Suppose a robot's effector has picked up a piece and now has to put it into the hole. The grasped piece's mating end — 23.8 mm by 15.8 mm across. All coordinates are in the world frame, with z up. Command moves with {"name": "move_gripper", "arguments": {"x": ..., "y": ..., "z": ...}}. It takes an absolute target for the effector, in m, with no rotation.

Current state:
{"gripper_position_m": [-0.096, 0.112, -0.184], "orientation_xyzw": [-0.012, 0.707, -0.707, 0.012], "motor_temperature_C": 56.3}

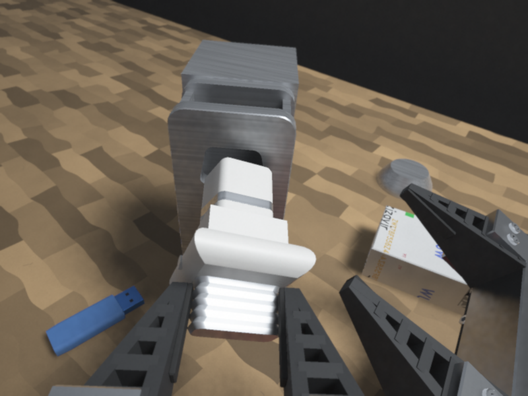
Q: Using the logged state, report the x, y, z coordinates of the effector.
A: [-0.096, 0.112, -0.184]
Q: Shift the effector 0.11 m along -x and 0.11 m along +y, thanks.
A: {"name": "move_gripper", "arguments": {"x": -0.206, "y": 0.222, "z": -0.184}}
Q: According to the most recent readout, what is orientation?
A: [-0.012, 0.707, -0.707, 0.012]
